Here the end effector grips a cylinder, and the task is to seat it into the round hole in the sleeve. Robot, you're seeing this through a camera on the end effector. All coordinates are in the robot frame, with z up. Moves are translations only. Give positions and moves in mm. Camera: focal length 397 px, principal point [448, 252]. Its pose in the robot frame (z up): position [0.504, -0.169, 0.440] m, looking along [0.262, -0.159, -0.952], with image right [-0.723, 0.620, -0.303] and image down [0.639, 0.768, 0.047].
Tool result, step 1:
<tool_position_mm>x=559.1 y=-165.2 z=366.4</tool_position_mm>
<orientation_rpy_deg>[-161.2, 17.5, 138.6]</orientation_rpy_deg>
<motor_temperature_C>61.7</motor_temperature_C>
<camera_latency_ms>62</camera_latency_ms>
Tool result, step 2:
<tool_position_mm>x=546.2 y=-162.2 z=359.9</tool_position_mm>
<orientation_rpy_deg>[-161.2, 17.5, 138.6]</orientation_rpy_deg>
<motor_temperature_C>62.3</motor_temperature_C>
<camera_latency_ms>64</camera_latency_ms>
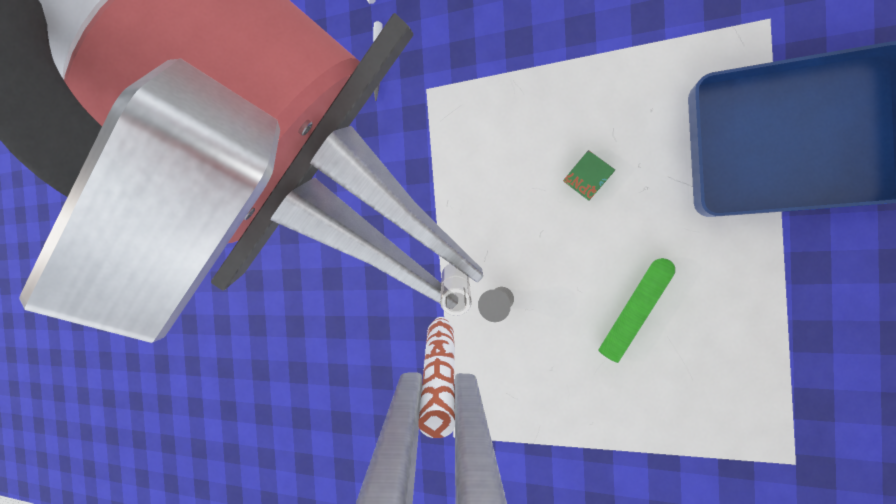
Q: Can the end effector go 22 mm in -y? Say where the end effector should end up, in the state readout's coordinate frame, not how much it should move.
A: x=546.2 y=-184.2 z=359.9
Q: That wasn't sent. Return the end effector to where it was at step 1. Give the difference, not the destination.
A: x=12.9 y=-3.0 z=6.5
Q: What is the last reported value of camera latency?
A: 64 ms
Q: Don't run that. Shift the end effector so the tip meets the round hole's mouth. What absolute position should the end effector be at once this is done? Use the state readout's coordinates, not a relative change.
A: x=549.8 y=-165.6 z=328.8
